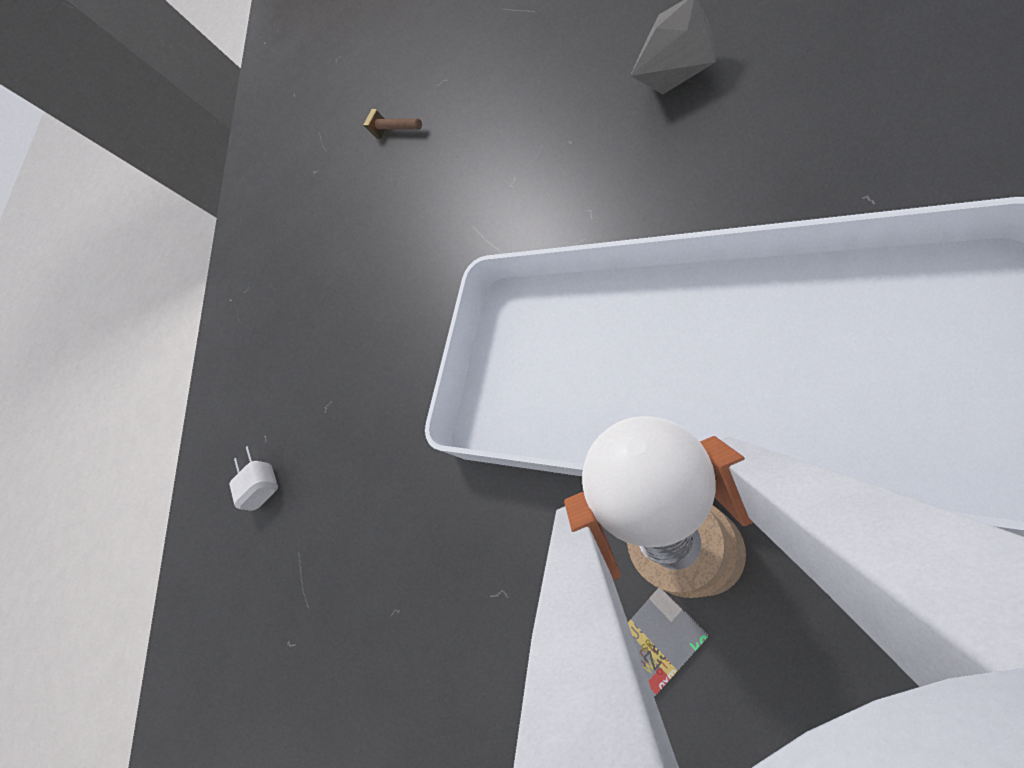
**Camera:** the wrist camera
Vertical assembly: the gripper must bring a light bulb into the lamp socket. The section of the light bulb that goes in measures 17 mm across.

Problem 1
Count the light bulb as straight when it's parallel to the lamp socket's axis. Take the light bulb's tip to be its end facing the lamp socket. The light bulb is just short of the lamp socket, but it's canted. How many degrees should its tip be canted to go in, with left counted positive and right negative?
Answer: -7°
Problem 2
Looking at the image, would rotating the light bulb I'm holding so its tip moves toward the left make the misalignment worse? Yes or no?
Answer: Yes
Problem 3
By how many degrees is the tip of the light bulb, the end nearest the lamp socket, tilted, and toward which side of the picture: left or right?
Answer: 7° to the left
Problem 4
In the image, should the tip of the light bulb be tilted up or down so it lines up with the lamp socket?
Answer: up
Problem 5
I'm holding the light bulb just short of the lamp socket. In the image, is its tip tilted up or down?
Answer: Down
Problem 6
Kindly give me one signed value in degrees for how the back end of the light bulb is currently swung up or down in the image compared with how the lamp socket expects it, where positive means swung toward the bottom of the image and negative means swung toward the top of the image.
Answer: -19°
